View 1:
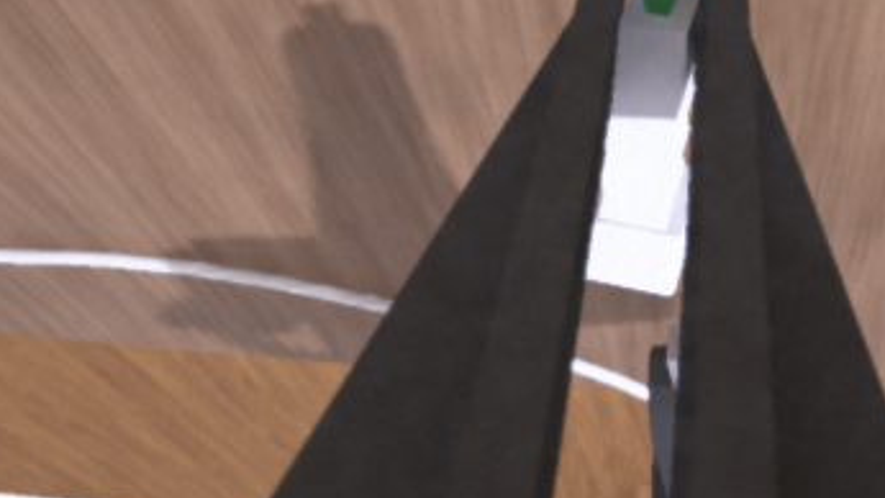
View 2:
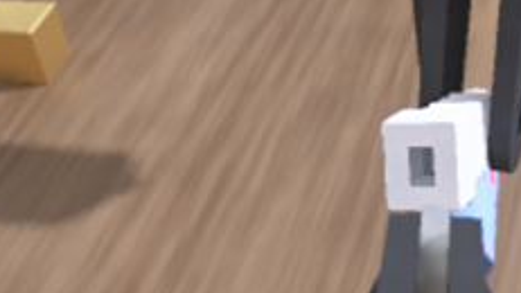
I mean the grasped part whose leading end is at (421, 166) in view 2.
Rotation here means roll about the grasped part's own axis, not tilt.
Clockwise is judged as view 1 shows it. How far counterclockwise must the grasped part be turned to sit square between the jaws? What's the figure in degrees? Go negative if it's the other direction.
8
